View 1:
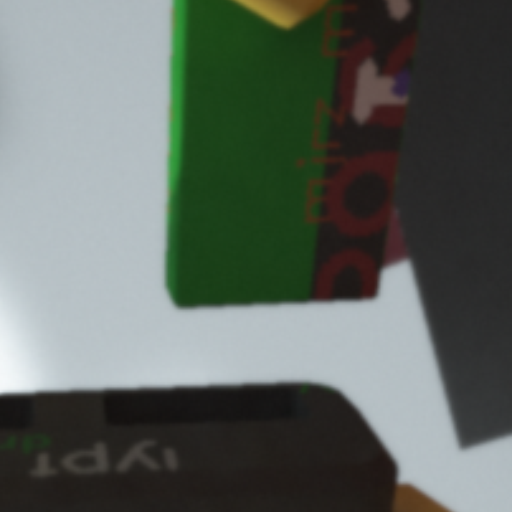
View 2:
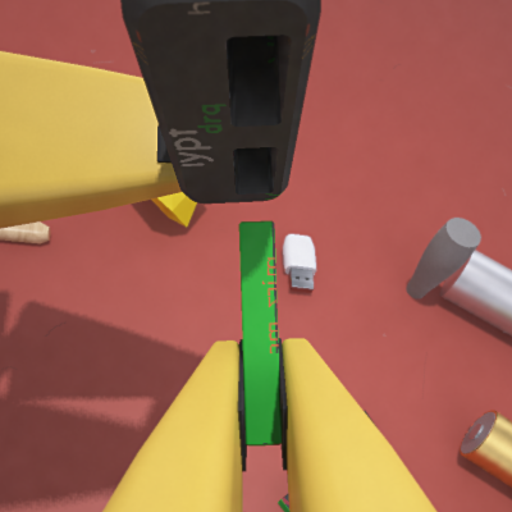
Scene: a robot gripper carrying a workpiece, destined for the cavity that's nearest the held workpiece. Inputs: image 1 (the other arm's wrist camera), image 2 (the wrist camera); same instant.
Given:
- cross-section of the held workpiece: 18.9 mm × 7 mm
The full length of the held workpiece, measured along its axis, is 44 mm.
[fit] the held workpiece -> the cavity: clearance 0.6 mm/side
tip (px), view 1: [268, 294]
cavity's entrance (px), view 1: [204, 406]
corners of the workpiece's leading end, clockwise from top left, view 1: [168, 289], [353, 280], [373, 300], [177, 309]
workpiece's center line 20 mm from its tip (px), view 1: [289, 51]
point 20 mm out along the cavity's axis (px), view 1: [214, 194]
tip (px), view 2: [257, 236]
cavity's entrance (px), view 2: [254, 173]
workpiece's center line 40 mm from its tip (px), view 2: [263, 423]
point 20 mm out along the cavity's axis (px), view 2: [260, 272]
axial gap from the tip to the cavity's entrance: 10.9 mm
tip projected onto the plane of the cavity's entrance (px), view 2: [254, 185]
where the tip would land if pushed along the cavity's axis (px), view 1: [259, 404]

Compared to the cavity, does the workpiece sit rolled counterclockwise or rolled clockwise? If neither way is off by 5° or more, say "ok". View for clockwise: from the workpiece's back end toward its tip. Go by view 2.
ok

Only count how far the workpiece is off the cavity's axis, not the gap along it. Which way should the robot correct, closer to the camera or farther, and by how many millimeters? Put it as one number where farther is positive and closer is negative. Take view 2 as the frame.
-5.5 mm

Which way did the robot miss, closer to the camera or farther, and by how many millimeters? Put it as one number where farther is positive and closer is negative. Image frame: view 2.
+5.5 mm

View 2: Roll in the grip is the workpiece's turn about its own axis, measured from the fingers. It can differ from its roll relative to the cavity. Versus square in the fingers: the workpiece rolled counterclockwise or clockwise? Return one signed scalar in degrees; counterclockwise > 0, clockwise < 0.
0

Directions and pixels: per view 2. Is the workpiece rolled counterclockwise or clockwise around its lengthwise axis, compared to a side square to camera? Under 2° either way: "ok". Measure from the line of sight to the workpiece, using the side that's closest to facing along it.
ok

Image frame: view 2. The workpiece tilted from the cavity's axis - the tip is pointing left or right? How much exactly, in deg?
right, 1°

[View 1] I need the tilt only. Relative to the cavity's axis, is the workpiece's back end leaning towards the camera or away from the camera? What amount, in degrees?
towards, 1°
